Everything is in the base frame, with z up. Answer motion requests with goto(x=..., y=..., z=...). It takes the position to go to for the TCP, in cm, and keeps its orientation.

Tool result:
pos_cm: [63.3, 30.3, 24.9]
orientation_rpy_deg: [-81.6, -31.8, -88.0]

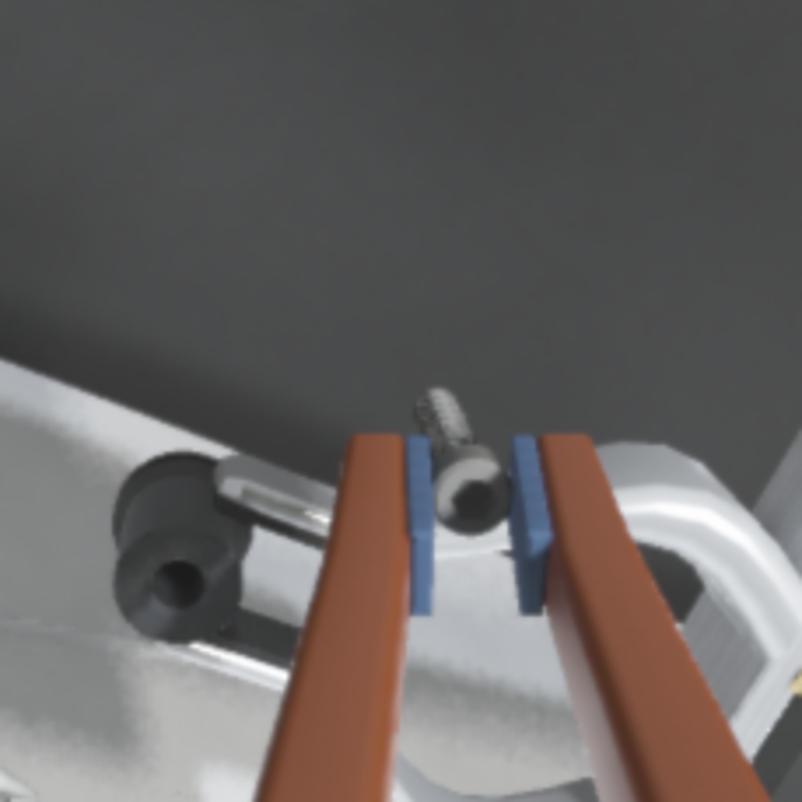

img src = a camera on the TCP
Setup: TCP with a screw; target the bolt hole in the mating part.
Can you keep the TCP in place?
goto(x=63.3, y=30.3, z=24.9)
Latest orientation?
[-81.6, -31.8, -88.0]
